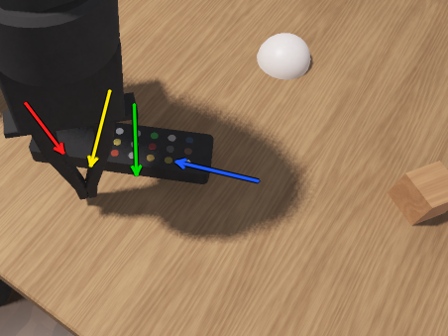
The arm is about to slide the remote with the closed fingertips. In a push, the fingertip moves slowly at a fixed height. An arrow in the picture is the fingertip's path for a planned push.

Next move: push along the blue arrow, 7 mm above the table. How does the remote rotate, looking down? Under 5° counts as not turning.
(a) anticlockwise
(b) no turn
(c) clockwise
b
